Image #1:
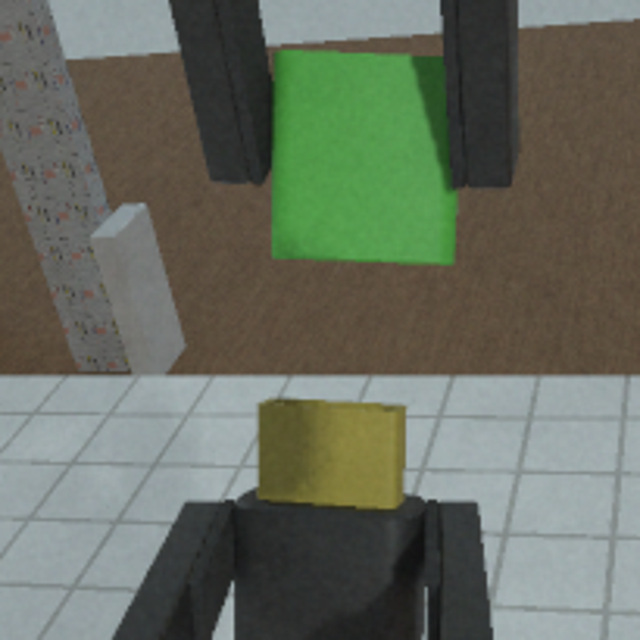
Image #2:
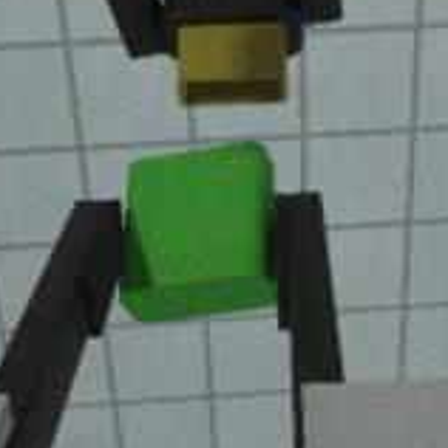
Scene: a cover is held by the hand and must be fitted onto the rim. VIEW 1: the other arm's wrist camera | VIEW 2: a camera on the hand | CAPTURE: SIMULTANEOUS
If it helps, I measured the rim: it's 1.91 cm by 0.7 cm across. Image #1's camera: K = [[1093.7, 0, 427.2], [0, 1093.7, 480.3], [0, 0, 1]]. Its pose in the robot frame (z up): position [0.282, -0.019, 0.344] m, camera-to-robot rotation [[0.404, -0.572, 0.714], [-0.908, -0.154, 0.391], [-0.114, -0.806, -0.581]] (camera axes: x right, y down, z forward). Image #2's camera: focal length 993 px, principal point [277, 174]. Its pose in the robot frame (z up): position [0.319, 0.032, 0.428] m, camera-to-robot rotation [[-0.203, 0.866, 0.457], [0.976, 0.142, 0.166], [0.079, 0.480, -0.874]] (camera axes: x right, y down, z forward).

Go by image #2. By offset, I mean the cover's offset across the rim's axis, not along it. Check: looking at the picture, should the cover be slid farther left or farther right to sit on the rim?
Farther right
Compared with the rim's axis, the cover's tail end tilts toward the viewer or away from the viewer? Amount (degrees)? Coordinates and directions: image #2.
0°
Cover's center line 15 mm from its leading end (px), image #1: [366, 137]
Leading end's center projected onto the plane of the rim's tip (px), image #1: [361, 409]
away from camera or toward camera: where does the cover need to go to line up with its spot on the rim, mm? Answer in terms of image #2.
away from camera, 3.0 mm
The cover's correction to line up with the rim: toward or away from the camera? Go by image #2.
Away
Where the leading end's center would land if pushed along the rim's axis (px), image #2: [204, 80]
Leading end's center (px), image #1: [363, 261]
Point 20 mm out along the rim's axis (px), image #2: [232, 184]
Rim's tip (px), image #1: [332, 404]
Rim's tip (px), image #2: [232, 92]
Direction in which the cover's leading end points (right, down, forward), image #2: [-0.02, -0.81, 0.58]
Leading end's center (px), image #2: [202, 168]
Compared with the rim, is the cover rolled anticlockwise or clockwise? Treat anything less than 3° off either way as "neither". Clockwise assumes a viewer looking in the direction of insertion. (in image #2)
Anticlockwise
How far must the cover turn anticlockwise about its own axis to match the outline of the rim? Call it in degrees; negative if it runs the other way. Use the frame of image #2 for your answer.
-12
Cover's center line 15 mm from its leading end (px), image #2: [200, 247]
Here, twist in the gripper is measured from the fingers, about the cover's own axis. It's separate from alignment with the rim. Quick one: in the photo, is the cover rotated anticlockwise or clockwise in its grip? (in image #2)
It's rotated anticlockwise in its grip.
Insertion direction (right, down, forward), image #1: [-0.03, 0.98, 0.20]
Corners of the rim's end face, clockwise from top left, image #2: [176, 80], [287, 76], [288, 102], [180, 106]
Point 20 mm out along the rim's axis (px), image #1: [334, 251]
